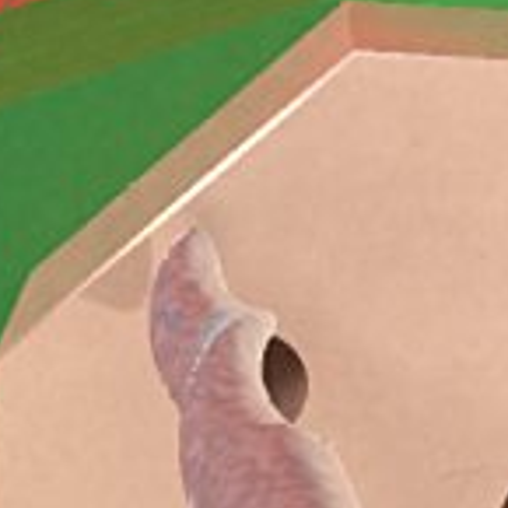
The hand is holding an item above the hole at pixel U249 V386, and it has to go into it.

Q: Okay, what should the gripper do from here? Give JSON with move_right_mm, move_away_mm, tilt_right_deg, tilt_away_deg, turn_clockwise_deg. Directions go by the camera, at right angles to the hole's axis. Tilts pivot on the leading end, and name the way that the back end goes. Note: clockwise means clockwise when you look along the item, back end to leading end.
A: {"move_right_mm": 6.8, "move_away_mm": 13.4, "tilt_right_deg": -9, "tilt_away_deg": 2, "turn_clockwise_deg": 0}

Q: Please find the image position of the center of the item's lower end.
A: [196, 283]

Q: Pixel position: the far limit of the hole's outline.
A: [243, 441]

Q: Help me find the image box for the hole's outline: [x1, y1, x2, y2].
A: [191, 330, 308, 441]

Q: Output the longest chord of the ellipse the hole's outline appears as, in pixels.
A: 118

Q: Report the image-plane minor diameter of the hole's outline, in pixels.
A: 111

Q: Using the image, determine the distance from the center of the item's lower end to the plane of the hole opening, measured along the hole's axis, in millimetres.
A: 8

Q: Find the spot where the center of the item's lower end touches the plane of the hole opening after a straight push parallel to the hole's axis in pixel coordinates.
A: [200, 260]
